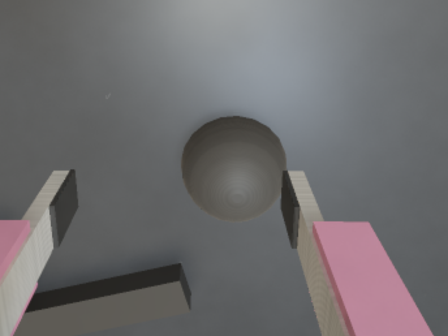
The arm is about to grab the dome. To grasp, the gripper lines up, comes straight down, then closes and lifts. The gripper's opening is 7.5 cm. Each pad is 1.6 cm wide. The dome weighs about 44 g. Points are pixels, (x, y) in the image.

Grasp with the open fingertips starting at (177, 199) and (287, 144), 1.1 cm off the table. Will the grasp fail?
No
